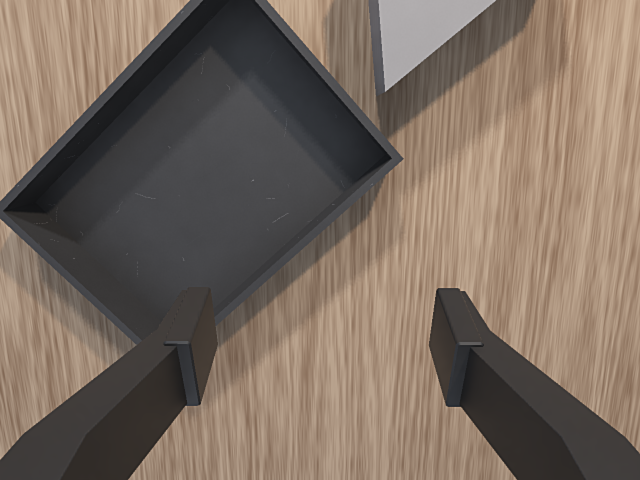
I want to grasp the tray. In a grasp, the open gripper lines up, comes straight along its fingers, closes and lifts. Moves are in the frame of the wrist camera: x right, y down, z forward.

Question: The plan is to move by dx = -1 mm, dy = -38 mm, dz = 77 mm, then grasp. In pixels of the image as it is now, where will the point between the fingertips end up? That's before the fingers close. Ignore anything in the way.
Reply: (319, 210)

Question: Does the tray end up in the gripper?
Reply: No
